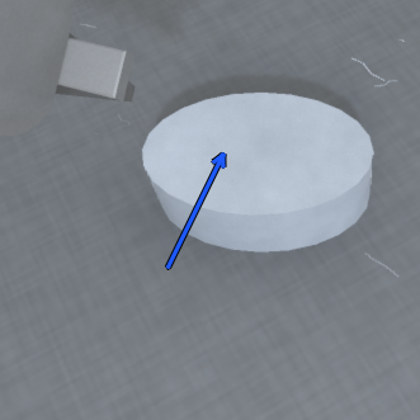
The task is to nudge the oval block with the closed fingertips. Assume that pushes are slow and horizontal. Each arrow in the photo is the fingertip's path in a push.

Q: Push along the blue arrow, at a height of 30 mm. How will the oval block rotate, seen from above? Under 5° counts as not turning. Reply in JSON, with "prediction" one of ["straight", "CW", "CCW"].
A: {"prediction": "CW"}

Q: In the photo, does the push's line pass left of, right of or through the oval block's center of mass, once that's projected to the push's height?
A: Left of it

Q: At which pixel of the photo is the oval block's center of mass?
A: (261, 172)

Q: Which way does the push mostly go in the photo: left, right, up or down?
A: up

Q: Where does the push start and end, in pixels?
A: From (168, 267) to (223, 154)
